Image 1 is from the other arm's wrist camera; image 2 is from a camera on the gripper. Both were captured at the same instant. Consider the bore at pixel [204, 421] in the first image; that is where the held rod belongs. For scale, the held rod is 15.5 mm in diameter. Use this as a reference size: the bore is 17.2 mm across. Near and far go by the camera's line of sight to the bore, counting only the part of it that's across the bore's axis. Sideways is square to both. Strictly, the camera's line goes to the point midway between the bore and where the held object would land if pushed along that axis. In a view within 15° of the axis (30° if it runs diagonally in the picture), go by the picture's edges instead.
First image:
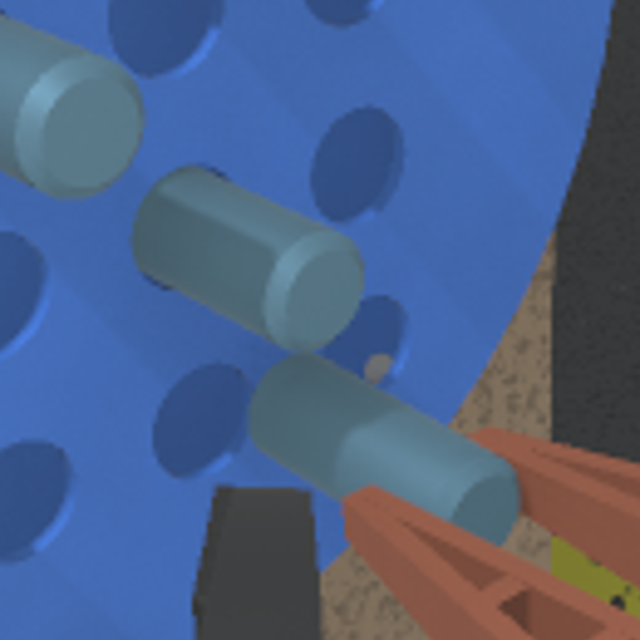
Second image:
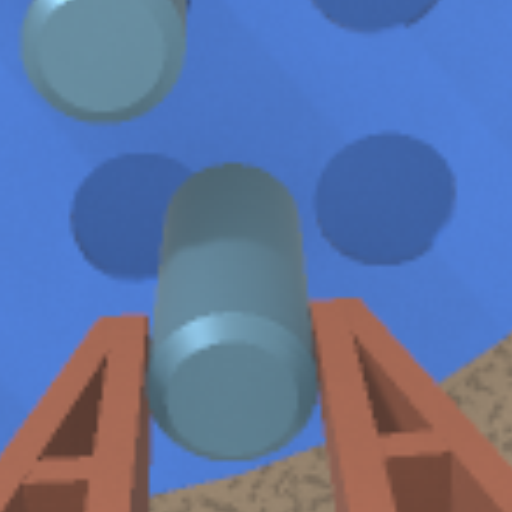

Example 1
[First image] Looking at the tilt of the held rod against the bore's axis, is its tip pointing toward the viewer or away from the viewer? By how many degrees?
Away, 1°
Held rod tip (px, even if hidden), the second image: (232, 220)
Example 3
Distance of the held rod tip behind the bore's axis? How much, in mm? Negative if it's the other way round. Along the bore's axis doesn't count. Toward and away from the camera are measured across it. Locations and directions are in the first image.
7
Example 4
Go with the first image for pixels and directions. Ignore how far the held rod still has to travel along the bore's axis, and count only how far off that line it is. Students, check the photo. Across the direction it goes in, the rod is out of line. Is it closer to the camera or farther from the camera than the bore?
Farther
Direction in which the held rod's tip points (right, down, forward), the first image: [-0.65, -0.32, 0.69]
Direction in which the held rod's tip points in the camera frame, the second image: [0.04, -0.41, 0.91]
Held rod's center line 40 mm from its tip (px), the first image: (478, 516)
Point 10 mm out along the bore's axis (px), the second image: (139, 254)
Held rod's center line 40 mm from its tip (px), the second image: (231, 394)
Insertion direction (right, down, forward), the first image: [-0.67, -0.32, 0.67]
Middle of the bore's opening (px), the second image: (142, 220)
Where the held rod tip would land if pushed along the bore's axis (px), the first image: (266, 389)
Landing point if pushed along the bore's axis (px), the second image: (231, 206)
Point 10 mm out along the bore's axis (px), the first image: (249, 448)
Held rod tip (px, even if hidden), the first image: (285, 400)
